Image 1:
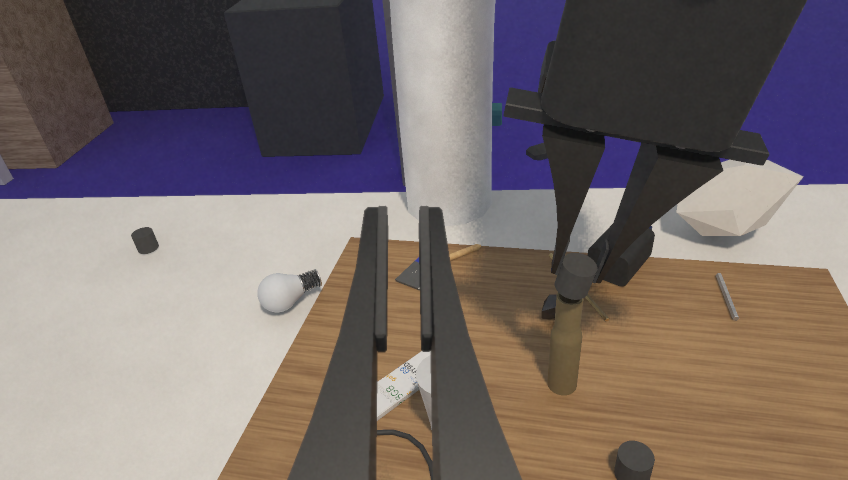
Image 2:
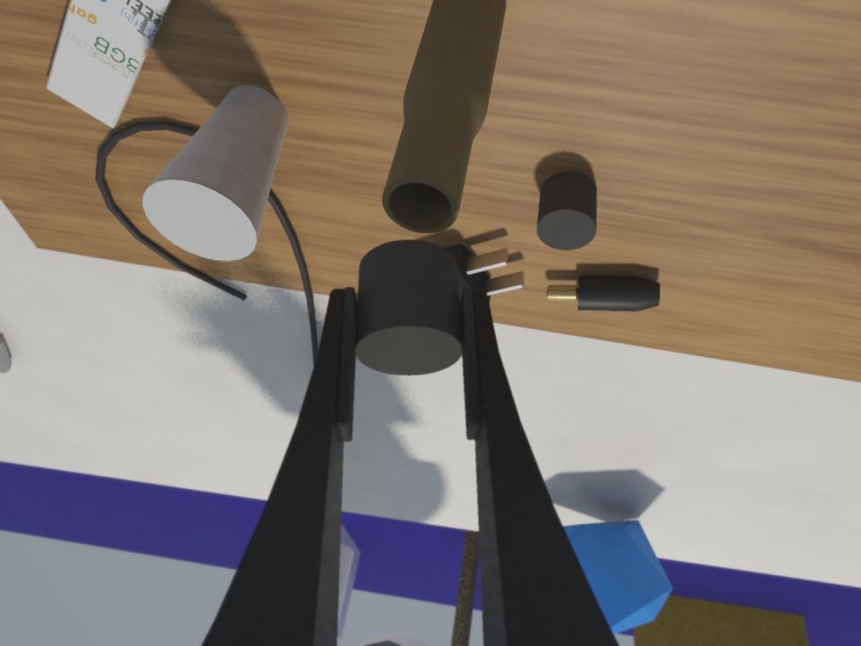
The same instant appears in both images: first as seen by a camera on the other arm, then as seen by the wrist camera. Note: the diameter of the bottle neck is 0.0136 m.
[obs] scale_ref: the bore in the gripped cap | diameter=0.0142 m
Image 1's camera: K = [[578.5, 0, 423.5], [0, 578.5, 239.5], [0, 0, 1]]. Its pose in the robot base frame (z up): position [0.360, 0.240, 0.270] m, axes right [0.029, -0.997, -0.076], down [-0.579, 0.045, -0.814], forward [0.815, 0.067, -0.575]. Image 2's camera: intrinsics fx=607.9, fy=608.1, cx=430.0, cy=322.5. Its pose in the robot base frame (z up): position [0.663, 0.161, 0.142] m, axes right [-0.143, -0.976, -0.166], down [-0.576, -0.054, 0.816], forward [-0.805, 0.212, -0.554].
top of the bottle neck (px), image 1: (570, 296)
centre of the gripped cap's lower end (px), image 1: (571, 287)
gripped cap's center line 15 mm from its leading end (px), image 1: (579, 266)
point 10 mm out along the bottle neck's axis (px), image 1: (571, 281)
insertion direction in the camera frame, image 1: [0.08, 0.81, 0.58]
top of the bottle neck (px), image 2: (420, 207)
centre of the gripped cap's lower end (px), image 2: (408, 269)
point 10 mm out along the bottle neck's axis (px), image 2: (409, 250)
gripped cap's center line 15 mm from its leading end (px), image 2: (409, 346)
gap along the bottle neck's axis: 9.9 mm
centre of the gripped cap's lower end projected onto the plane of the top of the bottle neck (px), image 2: (418, 226)
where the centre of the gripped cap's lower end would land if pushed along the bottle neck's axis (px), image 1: (569, 302)
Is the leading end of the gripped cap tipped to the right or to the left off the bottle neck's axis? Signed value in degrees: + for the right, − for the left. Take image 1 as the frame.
-11
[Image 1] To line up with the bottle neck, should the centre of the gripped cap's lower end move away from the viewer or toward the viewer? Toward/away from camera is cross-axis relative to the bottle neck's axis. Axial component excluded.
away
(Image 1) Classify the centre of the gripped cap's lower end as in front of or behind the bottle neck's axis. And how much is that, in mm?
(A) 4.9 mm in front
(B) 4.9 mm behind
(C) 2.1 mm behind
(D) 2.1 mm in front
A
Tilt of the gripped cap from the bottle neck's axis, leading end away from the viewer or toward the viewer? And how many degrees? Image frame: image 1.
away, 3°
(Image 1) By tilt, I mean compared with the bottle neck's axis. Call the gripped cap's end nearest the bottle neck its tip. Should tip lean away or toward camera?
toward
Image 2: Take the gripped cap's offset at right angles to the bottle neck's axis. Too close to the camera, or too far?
Too far.
